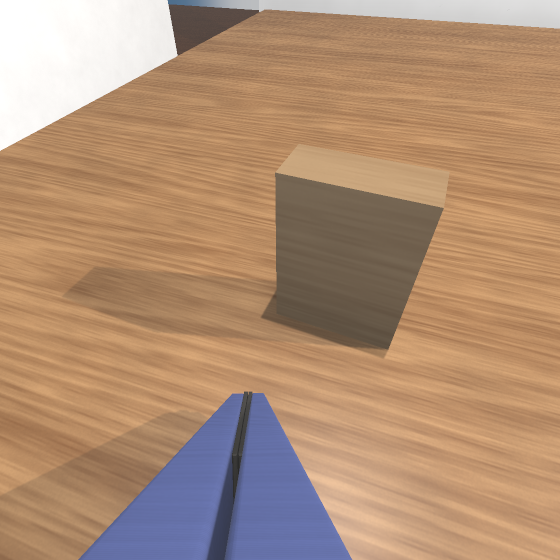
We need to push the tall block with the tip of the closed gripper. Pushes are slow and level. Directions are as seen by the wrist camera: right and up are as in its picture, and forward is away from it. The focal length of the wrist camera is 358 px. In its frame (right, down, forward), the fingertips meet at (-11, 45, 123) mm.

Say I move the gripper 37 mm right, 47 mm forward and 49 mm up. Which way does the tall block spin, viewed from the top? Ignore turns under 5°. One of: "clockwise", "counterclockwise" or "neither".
clockwise

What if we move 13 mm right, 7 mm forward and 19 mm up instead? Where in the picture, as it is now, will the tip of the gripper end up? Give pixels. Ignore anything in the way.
(286, 350)

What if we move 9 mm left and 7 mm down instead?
(221, 430)

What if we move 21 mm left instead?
(186, 409)

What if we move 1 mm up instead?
(248, 407)

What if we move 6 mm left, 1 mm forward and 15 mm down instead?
(232, 451)

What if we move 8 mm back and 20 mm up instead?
(246, 356)

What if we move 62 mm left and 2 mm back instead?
(65, 411)
